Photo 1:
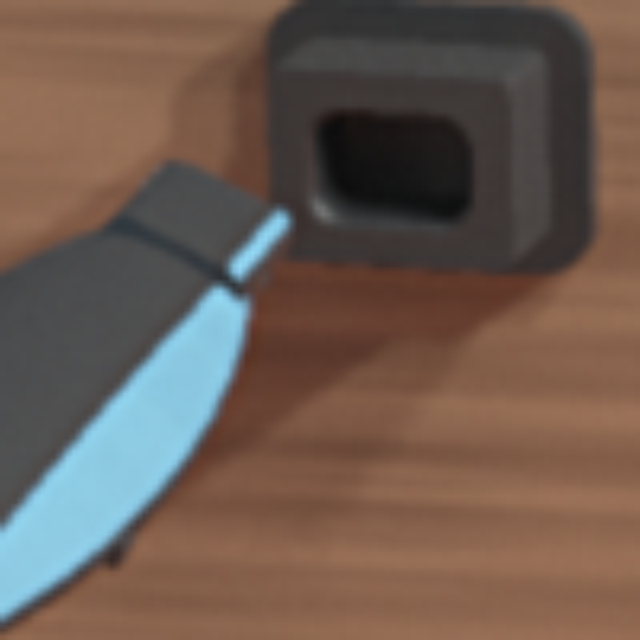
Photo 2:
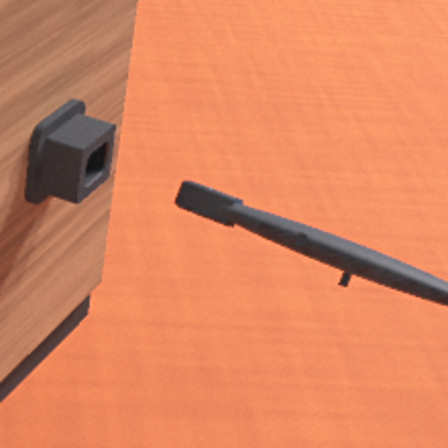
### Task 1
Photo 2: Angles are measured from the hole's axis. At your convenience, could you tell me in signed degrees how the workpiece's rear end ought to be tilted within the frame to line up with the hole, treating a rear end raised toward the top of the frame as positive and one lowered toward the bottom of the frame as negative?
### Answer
+3°
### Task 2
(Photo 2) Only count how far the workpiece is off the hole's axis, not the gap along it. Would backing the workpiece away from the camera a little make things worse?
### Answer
No
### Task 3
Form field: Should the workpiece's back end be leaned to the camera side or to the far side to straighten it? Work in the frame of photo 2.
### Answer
The back end should be leaned 3° to the camera side.
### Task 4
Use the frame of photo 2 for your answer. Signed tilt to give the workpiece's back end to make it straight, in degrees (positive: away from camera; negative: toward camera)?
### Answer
-3°
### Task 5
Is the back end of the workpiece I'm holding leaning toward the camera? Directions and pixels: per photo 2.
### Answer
No.
